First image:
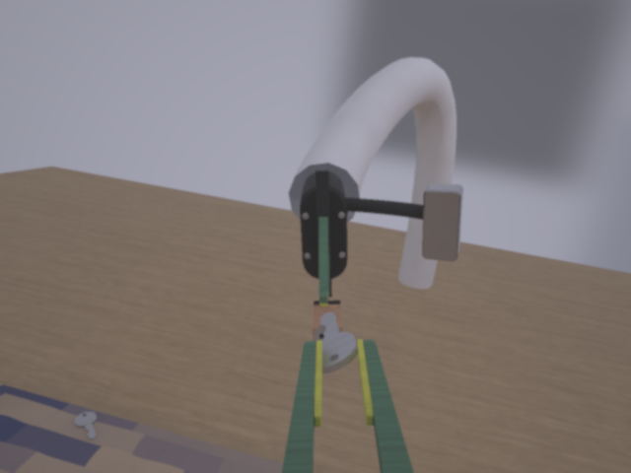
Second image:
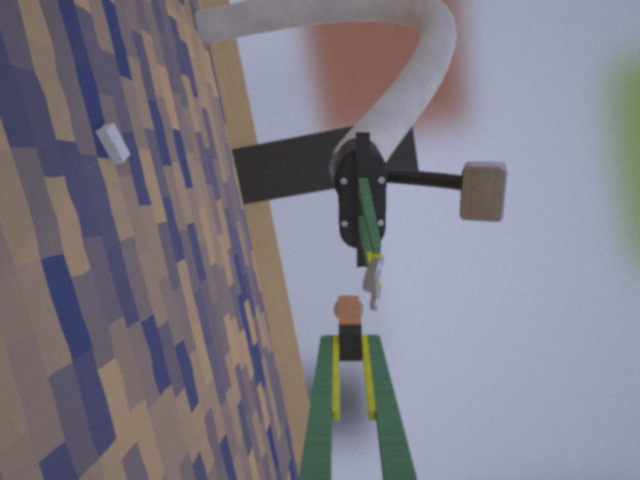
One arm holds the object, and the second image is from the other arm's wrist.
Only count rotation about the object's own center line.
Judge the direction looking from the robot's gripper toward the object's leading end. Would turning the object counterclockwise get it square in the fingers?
No
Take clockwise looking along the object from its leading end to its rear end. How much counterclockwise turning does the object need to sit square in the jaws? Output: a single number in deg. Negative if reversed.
+23
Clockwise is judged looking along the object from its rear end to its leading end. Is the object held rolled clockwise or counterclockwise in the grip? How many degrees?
23° counterclockwise
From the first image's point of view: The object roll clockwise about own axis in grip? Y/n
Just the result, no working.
No
